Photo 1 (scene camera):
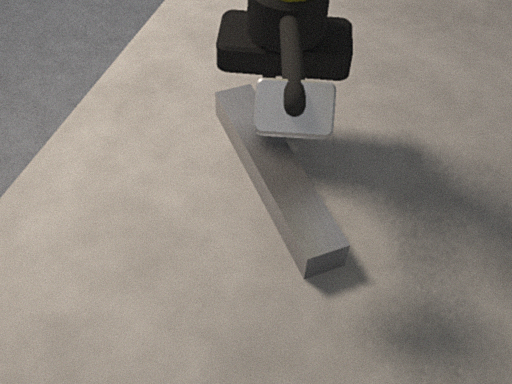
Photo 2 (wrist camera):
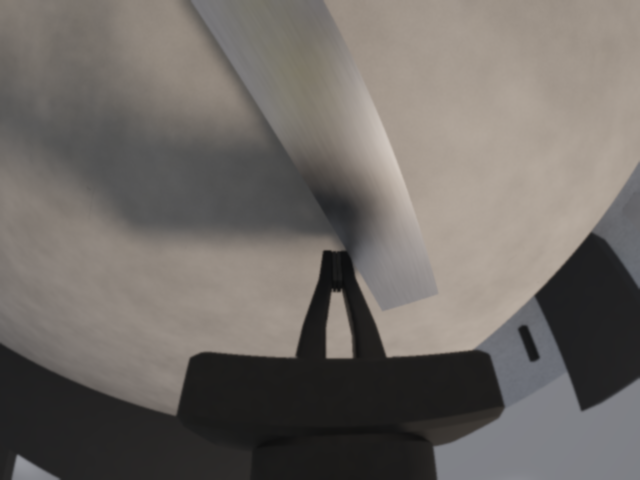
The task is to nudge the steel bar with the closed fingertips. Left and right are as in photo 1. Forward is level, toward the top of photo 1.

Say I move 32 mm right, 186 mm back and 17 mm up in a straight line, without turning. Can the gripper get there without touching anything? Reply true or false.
false
